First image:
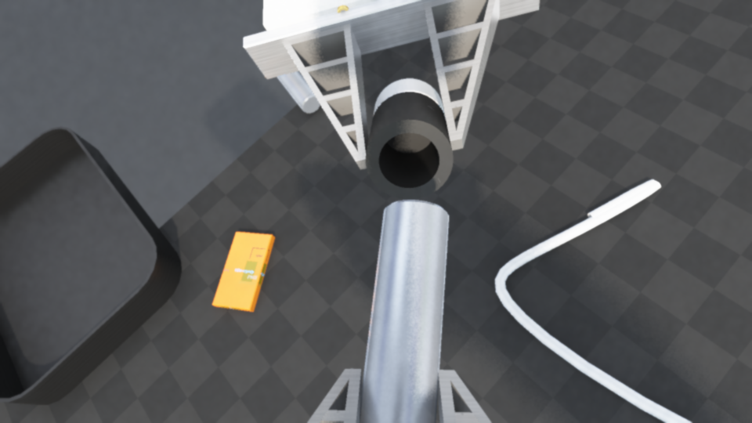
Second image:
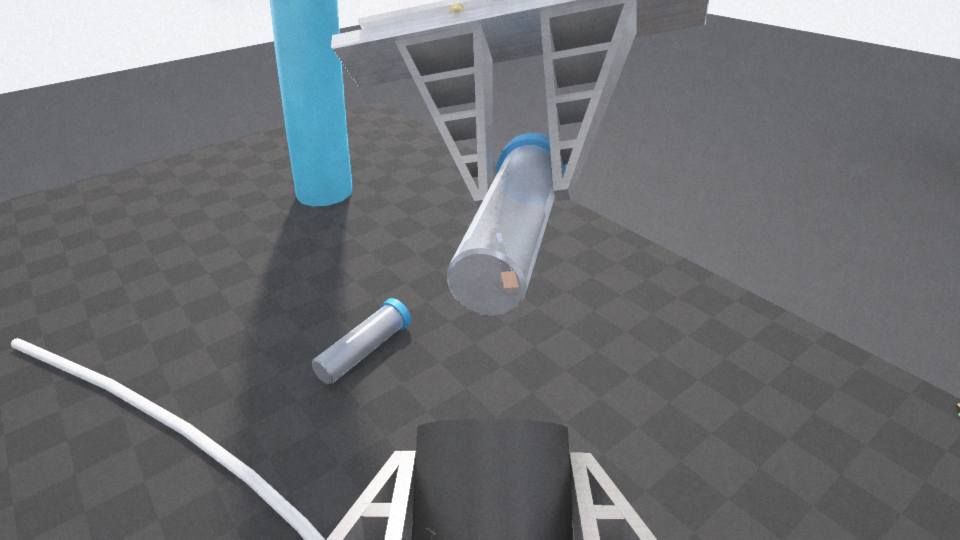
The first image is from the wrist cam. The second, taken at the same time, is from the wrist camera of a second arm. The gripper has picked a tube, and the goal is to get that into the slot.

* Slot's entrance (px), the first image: (409, 161)
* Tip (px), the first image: (416, 212)
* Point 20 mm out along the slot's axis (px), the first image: (409, 188)
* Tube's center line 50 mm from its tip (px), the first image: (399, 396)
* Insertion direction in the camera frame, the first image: [0.06, -0.52, 0.86]
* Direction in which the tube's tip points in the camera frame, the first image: [0.12, -0.92, 0.38]
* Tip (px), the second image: (485, 285)
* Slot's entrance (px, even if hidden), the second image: (492, 429)
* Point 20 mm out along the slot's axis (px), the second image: (492, 334)
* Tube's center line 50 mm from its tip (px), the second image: (523, 192)
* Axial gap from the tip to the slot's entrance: 32.1 mm
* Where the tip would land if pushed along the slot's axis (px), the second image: (484, 430)
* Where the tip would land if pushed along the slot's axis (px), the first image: (414, 164)
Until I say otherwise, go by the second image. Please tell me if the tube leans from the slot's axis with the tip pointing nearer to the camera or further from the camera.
Nearer
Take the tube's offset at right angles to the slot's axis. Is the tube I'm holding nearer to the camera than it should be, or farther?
It's farther than it should be.
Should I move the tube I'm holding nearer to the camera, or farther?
I should move it nearer.
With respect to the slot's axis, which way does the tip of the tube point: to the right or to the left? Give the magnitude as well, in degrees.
Left, 13°
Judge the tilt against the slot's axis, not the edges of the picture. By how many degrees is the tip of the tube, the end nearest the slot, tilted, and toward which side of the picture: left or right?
13° to the left
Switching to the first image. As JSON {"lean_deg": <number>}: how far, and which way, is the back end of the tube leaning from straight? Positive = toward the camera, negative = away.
{"lean_deg": -36}
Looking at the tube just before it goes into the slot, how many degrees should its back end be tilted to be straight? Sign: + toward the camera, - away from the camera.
+36°
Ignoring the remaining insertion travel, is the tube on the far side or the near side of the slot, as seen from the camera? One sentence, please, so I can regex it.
It is on the far side.
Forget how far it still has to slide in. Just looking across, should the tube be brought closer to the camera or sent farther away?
closer
